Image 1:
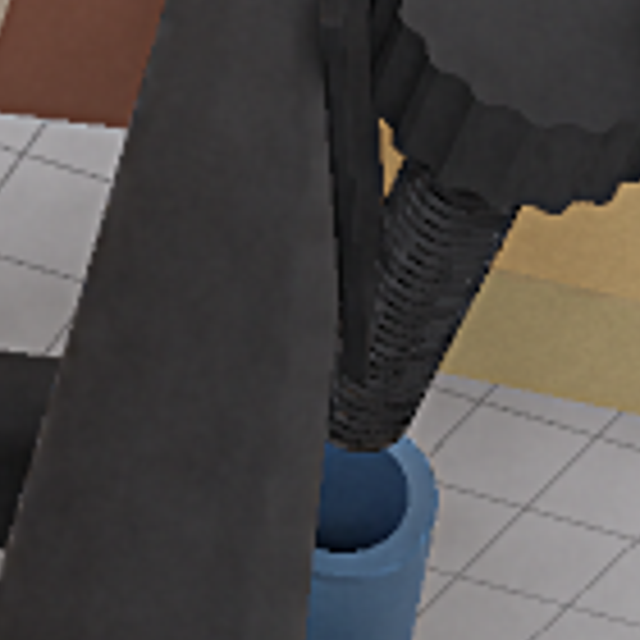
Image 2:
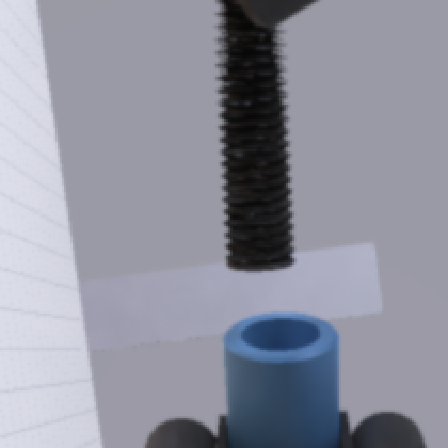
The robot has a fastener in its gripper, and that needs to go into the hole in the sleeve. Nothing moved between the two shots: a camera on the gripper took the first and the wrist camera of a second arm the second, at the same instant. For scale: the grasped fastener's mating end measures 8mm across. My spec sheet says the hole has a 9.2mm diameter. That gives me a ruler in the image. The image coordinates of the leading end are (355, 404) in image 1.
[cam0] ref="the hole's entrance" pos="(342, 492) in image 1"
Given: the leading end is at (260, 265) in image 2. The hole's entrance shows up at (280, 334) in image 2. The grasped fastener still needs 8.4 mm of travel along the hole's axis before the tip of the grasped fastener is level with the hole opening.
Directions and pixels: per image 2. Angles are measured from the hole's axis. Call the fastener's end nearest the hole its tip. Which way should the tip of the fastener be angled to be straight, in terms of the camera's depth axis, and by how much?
Away from the camera, 10°
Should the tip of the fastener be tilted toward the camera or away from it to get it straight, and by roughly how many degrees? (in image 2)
Away from the camera, 10°
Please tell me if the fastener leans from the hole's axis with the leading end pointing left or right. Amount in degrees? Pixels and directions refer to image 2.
Right, 1°
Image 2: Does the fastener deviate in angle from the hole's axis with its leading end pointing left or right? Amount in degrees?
Right, 1°
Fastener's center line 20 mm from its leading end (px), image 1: (435, 237)
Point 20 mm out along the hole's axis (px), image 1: (365, 336)
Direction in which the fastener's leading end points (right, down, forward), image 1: [-0.30, 0.64, 0.71]
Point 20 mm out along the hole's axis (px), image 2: (275, 162)
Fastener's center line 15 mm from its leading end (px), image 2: (254, 126)
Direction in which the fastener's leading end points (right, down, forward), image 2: [0.04, 0.94, 0.34]
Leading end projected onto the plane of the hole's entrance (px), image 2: (263, 333)
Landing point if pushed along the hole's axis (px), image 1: (346, 467)
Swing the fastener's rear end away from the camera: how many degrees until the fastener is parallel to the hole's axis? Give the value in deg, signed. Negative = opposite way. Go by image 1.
-2
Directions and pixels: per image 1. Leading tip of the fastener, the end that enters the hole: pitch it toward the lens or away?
Away
